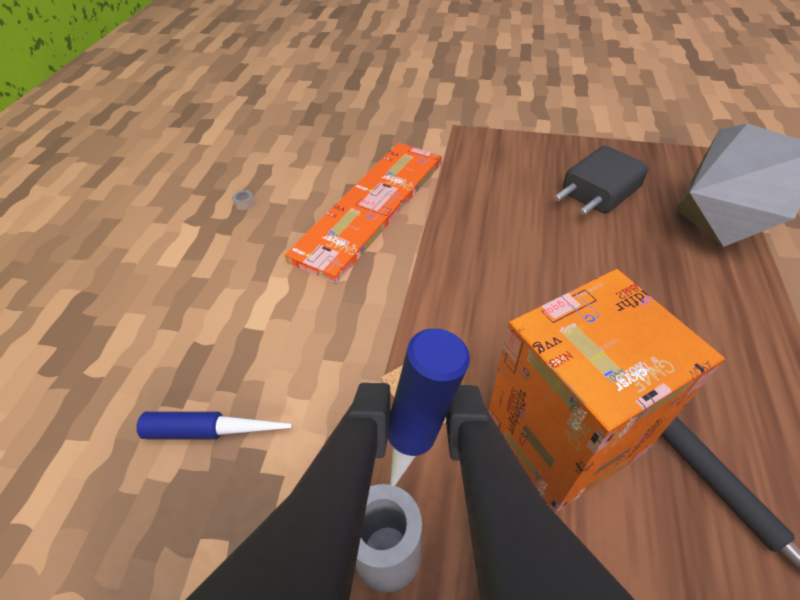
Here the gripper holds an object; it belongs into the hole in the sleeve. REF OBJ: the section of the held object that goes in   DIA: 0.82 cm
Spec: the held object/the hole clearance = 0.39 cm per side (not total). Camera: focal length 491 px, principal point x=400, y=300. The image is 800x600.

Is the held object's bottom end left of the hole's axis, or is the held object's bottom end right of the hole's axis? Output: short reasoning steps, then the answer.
Leading end at x=393, y=483, hole at x=382, y=523
Gap along the axis ≈ 25.7 mm
Pushed straight in, it lands at x=396, y=511
Its miss has a component of 15.1 px right
Scale that way ≈ 3.02 px/mm
Offset = 15.1 / 3.02 = 5.0 mm
Answer: Right

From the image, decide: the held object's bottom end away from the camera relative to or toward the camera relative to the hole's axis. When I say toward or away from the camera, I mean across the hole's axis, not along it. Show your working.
Leading end at x=393, y=483, hole at x=382, y=523
Gap along the axis ≈ 25.7 mm
Pushed straight in, it lands at x=396, y=511
Its miss has a component of 9.7 px away from the camera
Scale that way ≈ 3.14 px/mm
Offset = 9.7 / 3.14 = 3.1 mm
Answer: Away

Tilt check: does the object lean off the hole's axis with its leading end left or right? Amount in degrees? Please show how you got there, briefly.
Leading end at x=393, y=483
50 mm back along its center line: x=423, y=398
If it were straight, that would be at x=384, y=398
The difference has a component of 38.0 px right
At about 4.57 px/mm, that's 38.0 / 4.57 = 8.3 mm
Its tail end leans asin(8.3 / 50) = 10° that way, so its leading end points left
Answer: Left, 10 degrees
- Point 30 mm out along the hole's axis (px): x=376, y=491
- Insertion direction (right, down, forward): [0.03, 0.65, 0.76]
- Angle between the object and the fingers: 53 degrees
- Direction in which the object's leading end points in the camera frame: [-0.14, 0.65, 0.75]
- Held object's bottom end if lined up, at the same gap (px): x=377, y=496
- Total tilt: 10 degrees
